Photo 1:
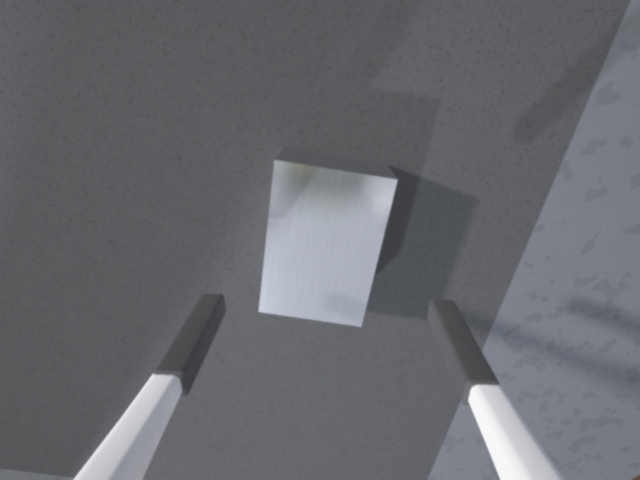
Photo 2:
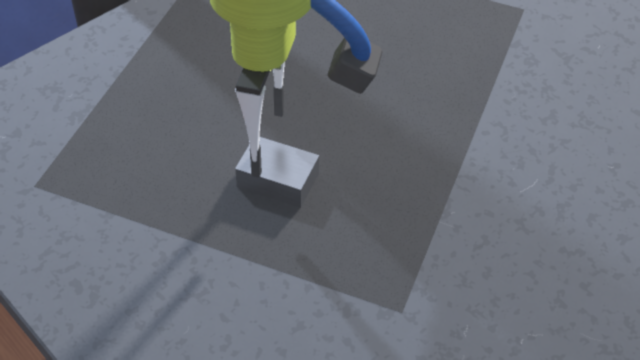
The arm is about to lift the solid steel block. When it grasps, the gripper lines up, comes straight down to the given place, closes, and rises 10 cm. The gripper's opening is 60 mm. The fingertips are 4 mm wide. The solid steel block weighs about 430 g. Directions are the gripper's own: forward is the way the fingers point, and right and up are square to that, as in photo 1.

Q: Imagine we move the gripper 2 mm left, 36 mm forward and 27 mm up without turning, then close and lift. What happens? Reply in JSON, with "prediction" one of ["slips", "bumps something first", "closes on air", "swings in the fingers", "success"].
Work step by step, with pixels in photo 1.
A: Open fingertips: (239, 183) and (407, 186)
Their height above the table: 11 mm
Way in: clear.
The fingers overlap it by 13 mm from their tips.
Width at the pads: 40 mm
Once gripped, the pads press on it about 5° from head-on.
Weight: about 430 g
Center of mass: (322, 237), 21 mm horizontally from the middle of where it's gripped
The pads can hold that.
Answer: {"prediction": "success"}

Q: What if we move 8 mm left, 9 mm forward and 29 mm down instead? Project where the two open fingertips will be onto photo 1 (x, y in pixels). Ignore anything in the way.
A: (216, 357) and (387, 362)

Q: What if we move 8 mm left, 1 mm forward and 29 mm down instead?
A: (211, 374) and (391, 380)

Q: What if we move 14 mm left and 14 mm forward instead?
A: (194, 278) and (374, 283)

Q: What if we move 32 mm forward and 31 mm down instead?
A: (253, 324) and (399, 328)
